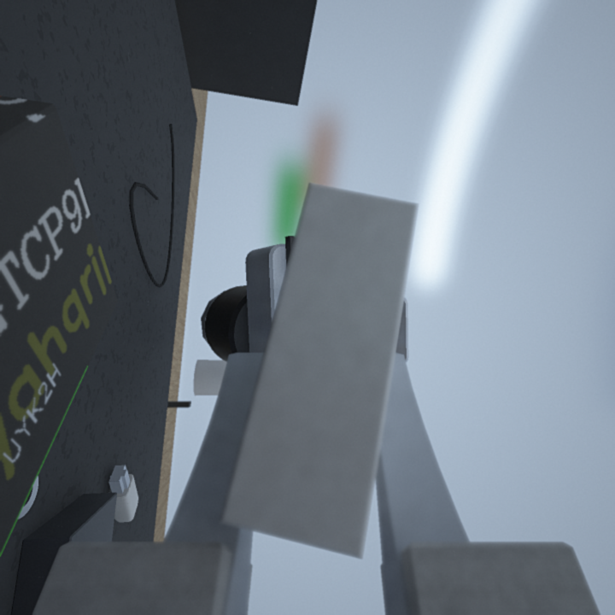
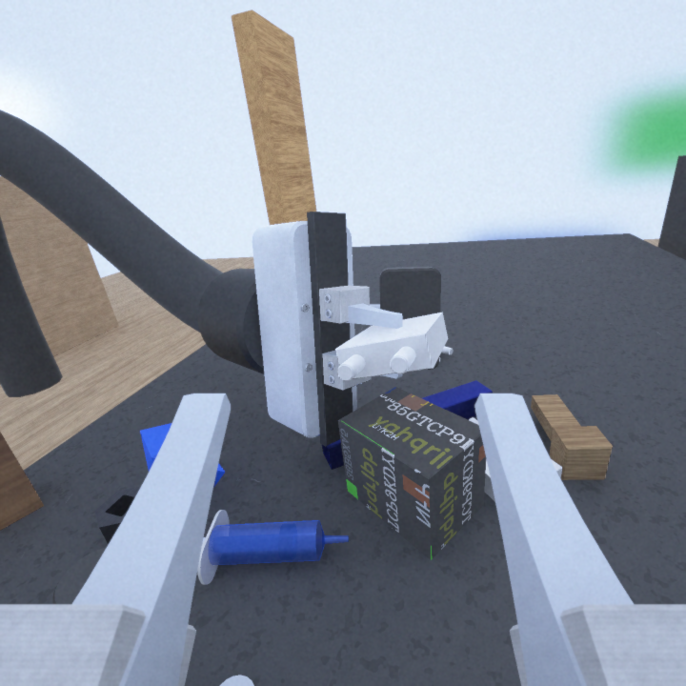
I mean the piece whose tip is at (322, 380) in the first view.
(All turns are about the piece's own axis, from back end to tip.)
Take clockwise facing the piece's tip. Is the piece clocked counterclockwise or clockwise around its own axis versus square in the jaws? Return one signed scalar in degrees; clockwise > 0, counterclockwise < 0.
-13
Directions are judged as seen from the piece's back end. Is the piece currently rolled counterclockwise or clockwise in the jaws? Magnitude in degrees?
Clockwise, 13 degrees
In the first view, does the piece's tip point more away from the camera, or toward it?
Away
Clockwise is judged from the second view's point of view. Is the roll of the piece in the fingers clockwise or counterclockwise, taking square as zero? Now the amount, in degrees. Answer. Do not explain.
Counterclockwise, 13 degrees
